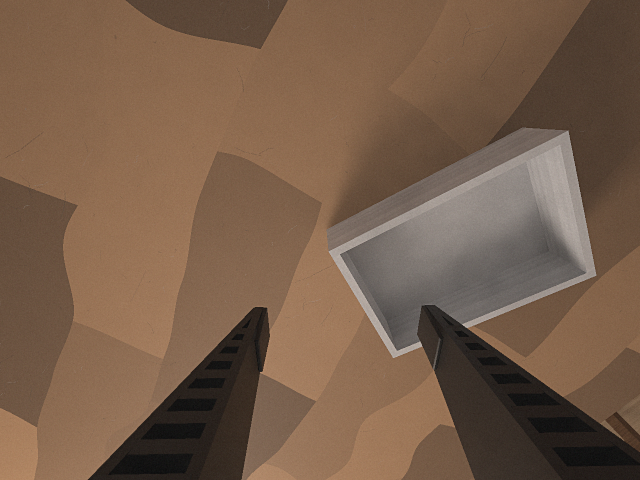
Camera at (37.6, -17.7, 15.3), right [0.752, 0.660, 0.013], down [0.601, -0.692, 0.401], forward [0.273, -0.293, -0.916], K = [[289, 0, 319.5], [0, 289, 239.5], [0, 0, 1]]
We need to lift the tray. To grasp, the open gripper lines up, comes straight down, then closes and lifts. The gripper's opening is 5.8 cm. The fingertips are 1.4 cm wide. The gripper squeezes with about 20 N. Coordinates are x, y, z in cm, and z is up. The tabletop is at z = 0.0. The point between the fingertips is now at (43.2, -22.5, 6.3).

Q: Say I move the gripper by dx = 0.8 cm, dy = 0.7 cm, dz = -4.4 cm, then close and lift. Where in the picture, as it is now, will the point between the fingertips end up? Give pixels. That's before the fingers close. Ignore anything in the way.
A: (355, 265)

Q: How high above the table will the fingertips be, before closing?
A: 1.9 cm

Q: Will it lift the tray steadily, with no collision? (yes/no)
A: yes
